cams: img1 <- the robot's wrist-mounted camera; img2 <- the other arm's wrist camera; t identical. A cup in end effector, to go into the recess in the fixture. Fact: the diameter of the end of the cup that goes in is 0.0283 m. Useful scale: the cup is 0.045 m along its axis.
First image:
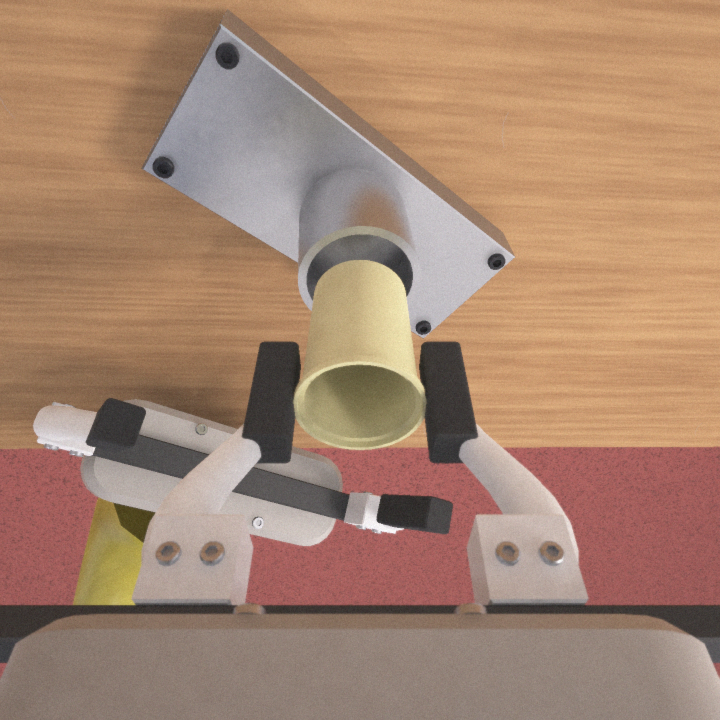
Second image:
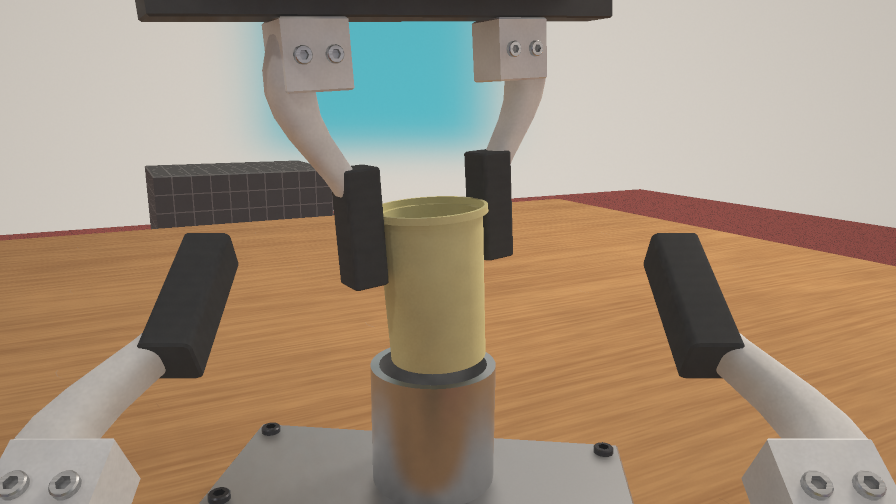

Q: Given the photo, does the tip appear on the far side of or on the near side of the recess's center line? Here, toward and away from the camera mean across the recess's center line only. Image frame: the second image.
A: near side
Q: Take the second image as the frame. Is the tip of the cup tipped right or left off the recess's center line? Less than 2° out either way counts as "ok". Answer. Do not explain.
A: right
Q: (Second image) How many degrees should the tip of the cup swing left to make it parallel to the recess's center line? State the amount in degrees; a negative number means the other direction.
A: 3
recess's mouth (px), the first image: x=359, y=281
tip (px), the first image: x=359, y=298
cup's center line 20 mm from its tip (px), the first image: x=359, y=342
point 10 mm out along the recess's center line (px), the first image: x=362, y=301
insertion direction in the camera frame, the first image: [-0.07, -0.69, 0.72]
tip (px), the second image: x=438, y=353
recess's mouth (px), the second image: x=433, y=362
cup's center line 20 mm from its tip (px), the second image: x=434, y=290
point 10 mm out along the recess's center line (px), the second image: x=433, y=331
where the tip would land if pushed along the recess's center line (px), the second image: x=438, y=366
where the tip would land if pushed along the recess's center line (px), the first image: x=359, y=290
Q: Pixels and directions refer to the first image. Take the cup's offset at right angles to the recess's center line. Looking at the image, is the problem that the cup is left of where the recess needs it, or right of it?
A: It's left of it.
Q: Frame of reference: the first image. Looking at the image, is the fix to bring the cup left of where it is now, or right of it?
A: The fix is to bring it right.
